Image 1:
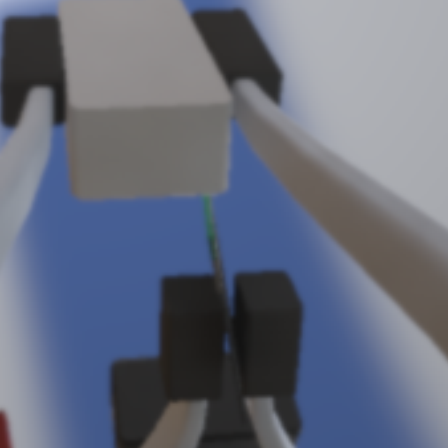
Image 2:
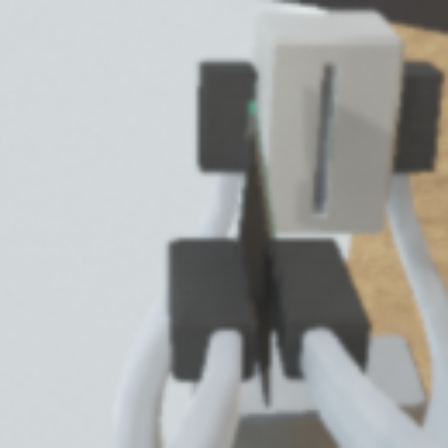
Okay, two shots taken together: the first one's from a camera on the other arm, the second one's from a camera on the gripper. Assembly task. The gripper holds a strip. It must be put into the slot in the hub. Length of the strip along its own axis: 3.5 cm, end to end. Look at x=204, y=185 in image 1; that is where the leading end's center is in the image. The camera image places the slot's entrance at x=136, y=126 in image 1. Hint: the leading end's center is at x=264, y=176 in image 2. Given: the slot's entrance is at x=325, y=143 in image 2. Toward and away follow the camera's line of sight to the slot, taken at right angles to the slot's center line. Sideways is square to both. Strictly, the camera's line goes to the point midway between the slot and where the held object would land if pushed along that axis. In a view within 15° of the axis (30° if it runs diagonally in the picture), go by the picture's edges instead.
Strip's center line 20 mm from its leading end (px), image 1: x=222, y=285
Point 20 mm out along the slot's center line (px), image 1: x=135, y=223
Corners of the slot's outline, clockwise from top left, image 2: x=324, y=64, x=338, y=64, x=325, y=216, x=312, y=216
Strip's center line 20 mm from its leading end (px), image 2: x=259, y=255
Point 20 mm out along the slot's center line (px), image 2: x=351, y=197
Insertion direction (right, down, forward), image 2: [-0.04, -0.34, 0.94]
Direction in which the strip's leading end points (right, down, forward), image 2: [0.13, -0.45, 0.89]
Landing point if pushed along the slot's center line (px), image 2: x=254, y=143
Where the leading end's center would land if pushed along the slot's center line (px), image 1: x=207, y=123
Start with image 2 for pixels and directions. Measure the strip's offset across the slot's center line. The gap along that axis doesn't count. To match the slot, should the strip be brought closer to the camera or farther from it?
Farther
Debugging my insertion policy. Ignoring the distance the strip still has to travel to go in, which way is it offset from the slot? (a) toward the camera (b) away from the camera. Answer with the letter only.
a
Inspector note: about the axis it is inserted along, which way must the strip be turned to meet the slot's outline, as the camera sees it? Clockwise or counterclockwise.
clockwise
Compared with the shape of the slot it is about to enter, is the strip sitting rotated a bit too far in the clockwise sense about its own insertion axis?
No
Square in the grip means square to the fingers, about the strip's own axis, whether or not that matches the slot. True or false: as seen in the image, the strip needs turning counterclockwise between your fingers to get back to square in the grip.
False
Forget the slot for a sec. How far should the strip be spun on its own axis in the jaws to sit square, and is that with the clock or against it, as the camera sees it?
11 degrees with the clock
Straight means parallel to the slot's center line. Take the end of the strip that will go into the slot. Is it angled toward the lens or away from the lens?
Toward the lens
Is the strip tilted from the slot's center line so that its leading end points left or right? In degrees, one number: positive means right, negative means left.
+12
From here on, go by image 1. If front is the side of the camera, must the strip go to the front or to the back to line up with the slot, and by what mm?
To the front, 2.6 mm.
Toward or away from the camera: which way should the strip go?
Toward the camera
